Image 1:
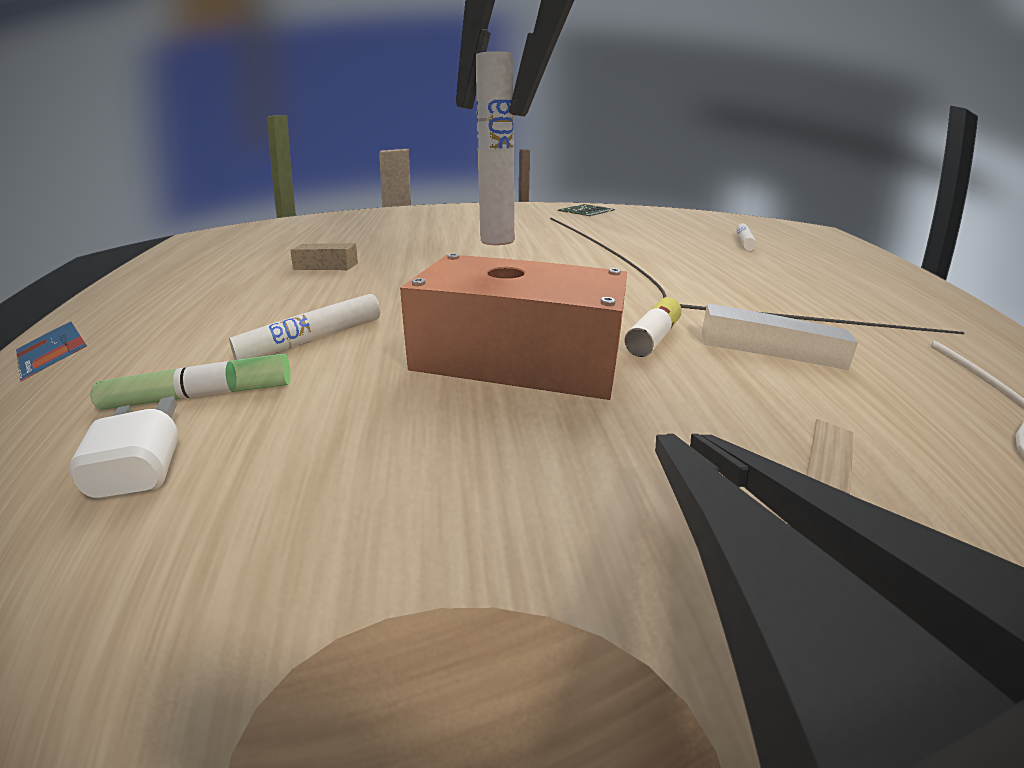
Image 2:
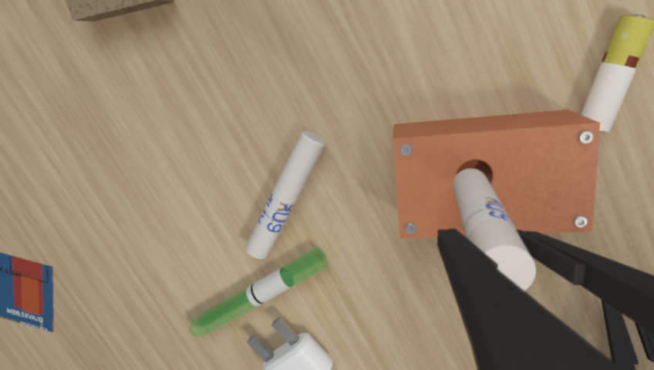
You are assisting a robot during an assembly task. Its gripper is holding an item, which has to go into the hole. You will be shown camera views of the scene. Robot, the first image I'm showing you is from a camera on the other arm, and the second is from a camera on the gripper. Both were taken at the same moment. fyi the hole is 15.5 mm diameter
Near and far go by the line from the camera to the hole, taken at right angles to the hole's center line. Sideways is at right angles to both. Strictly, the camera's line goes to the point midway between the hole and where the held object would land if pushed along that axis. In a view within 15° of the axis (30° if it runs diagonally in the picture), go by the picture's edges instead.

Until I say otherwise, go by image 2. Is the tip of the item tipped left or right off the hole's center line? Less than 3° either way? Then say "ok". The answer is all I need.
ok

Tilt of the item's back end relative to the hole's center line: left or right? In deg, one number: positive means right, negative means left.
-1

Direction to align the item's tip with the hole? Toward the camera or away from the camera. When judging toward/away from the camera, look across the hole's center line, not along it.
away

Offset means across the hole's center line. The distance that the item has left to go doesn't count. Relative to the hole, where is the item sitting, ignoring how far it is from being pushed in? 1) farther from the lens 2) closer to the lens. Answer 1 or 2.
2

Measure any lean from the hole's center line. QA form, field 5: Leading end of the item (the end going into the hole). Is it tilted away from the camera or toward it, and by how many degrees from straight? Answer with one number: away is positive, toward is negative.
2°

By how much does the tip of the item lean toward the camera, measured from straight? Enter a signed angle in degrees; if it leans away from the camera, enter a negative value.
-2°

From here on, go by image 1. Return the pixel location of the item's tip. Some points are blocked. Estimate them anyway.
[497, 242]

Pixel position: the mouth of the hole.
[505, 272]

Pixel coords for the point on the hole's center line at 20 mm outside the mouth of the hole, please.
[506, 225]

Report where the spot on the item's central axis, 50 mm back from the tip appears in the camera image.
[495, 121]

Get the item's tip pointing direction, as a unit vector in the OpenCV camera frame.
[0.01, 0.87, 0.49]

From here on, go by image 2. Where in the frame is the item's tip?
[469, 184]

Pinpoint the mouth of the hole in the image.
[474, 177]

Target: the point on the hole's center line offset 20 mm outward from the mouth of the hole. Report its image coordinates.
[482, 191]

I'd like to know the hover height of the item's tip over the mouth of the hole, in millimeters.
13 mm

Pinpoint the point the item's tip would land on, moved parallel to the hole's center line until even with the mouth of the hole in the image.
[465, 175]

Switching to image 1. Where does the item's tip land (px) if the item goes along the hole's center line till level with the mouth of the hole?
[497, 270]

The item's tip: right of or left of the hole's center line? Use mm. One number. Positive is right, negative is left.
-4

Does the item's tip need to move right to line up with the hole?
yes

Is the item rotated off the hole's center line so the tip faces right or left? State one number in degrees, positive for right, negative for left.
2

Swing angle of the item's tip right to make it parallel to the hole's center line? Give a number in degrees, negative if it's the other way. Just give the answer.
-2
